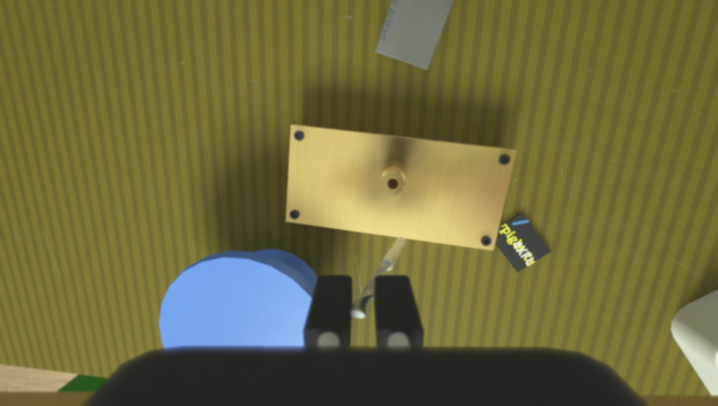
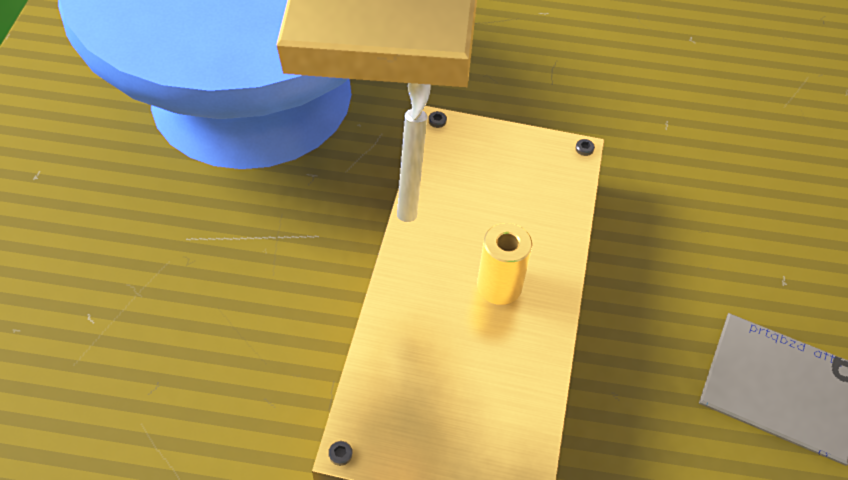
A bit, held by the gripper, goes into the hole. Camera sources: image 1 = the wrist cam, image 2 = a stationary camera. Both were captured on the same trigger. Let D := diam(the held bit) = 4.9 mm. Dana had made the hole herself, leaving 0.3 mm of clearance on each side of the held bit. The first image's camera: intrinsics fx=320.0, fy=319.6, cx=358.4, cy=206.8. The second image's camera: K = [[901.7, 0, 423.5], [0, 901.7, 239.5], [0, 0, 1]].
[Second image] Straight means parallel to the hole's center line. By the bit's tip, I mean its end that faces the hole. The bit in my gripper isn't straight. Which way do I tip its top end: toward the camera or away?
Toward the camera.
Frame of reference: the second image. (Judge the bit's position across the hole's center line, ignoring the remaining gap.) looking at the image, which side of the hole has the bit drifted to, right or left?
left
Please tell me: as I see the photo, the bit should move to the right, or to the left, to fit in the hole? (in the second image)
To the right
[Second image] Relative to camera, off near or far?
Near
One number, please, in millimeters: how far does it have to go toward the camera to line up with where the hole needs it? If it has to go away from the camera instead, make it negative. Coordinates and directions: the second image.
-4.8 mm
